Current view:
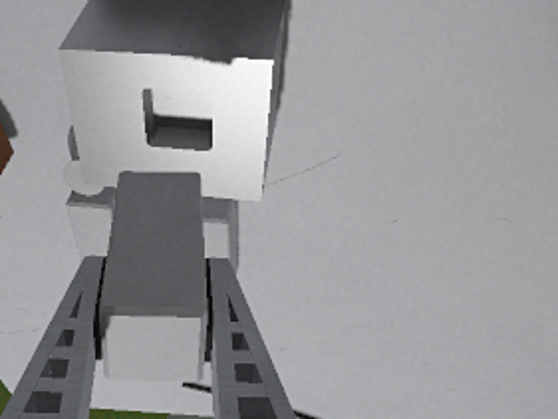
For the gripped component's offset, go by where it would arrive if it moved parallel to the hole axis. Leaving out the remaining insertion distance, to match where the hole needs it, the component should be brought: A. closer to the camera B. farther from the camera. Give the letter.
B

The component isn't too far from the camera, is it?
No, it isn't.

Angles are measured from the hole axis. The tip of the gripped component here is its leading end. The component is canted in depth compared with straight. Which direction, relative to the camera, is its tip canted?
Away from the camera

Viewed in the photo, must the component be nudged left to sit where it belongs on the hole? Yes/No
Yes

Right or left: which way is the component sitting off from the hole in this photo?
right

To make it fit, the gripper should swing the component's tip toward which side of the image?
Right
